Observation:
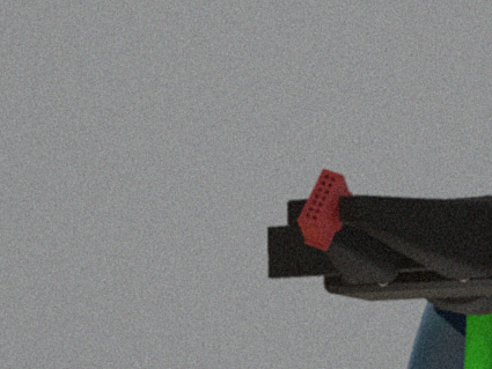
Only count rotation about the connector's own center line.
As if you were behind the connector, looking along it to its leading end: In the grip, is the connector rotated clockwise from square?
No

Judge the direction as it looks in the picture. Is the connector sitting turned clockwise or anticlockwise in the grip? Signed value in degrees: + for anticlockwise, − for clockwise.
-19

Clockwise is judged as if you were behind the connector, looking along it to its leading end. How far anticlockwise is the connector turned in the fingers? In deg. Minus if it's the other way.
19

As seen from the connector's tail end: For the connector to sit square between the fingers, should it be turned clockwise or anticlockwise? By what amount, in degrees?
Clockwise, 19 degrees
